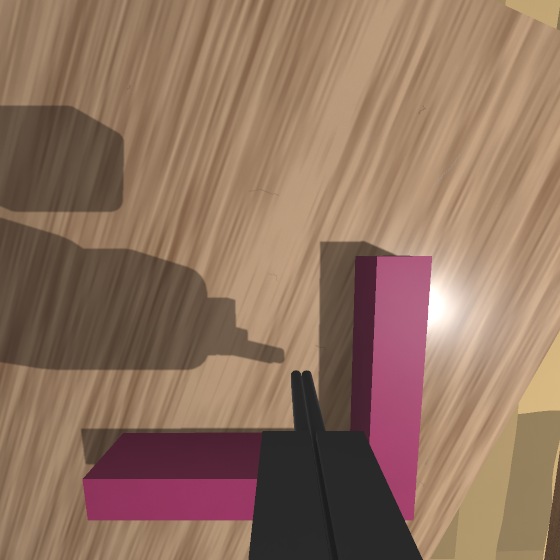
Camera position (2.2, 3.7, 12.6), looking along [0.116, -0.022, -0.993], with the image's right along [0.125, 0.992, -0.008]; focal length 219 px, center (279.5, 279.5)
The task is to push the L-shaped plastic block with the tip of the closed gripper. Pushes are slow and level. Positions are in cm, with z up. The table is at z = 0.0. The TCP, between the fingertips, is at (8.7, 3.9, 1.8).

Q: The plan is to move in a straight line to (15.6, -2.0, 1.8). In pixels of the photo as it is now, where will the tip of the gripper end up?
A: (211, 502)

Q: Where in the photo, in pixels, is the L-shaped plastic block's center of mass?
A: (302, 429)

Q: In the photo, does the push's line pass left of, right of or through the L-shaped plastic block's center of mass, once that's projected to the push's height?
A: Left of it

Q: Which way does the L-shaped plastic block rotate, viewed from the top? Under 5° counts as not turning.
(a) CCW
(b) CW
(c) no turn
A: a

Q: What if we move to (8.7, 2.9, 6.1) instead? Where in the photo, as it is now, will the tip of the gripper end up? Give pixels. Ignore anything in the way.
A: (282, 455)

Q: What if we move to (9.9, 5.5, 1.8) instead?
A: (333, 394)

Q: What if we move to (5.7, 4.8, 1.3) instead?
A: (310, 316)

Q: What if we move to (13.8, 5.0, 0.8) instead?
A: (328, 446)
